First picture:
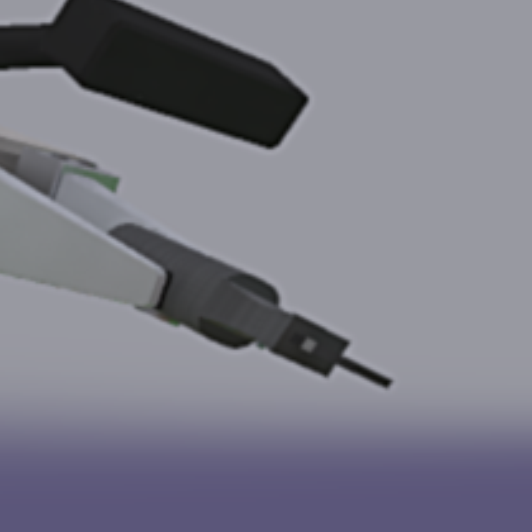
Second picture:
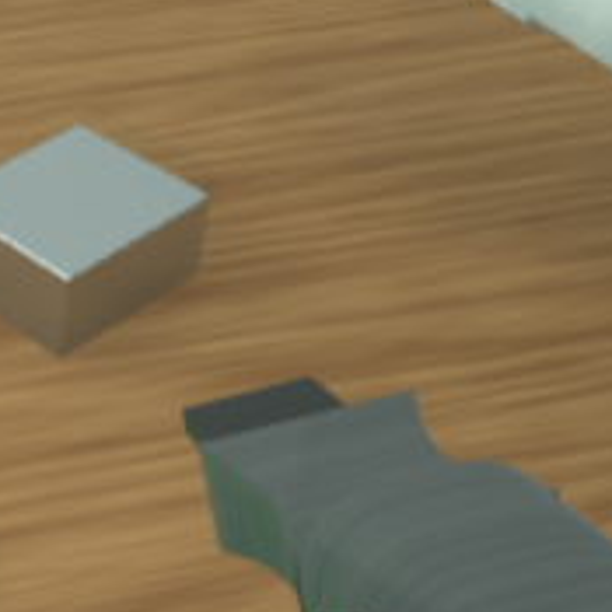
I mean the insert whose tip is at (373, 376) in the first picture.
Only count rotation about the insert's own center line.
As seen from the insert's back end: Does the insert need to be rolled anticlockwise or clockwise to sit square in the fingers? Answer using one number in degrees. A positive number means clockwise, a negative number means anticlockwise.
15.5
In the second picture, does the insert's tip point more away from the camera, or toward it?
Away
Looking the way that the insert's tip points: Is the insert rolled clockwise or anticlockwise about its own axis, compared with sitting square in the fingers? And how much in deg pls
Anticlockwise, 15.5°
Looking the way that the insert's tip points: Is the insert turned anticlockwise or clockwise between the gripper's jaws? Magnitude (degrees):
Anticlockwise, 15.5°
